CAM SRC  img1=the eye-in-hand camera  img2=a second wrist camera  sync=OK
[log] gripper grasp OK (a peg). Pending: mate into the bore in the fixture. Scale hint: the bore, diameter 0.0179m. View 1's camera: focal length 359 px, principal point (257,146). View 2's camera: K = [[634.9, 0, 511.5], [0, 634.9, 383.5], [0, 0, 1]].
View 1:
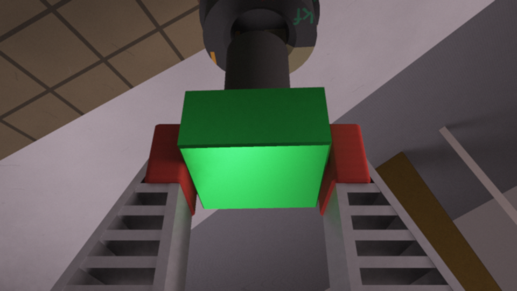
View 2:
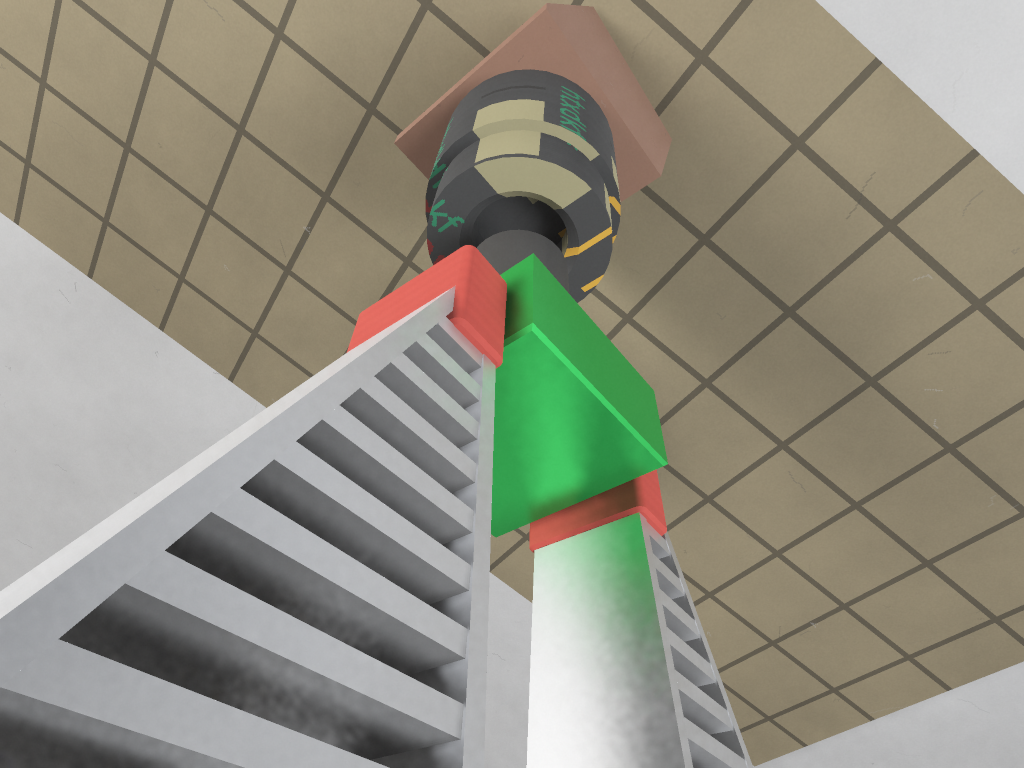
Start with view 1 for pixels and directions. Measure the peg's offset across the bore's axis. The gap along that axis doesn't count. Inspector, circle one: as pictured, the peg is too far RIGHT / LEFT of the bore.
Left
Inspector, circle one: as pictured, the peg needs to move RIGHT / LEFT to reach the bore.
Right
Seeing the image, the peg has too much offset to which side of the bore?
The left
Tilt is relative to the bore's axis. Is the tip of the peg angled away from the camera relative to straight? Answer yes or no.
no
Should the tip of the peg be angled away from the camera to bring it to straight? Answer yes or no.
yes
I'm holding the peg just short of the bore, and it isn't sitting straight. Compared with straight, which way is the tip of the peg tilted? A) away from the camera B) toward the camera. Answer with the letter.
B
